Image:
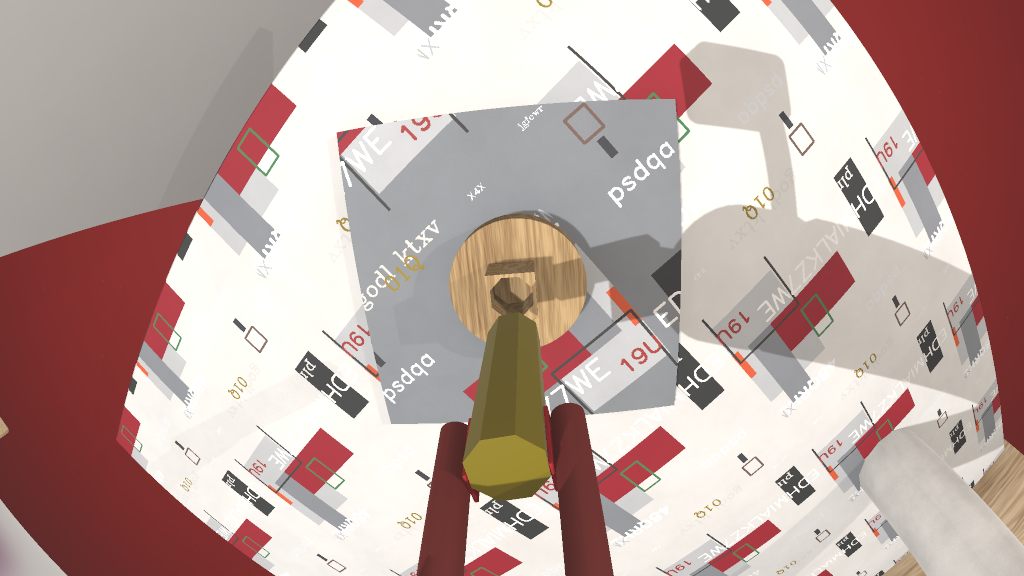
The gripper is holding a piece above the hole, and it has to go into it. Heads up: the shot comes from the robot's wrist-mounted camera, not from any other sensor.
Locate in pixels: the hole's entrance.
(511, 297)

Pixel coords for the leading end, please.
(514, 336)

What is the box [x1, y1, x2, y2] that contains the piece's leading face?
[488, 312, 539, 359]

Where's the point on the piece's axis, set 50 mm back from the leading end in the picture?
(510, 398)

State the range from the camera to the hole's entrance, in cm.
21.5 cm

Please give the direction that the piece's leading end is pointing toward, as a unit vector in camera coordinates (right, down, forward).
[0.02, -0.28, 0.96]

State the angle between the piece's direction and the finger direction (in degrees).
10 degrees

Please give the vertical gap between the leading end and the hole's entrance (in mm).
37.5 mm

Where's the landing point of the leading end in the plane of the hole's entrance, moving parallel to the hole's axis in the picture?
(516, 305)

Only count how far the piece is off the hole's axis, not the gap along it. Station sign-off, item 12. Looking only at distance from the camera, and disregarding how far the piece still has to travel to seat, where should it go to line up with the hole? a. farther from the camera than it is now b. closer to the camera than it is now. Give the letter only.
b

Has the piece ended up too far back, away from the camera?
Yes

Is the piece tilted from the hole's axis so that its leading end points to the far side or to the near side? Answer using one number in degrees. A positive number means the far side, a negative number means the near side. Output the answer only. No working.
1

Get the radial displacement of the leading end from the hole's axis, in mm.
4.5 mm
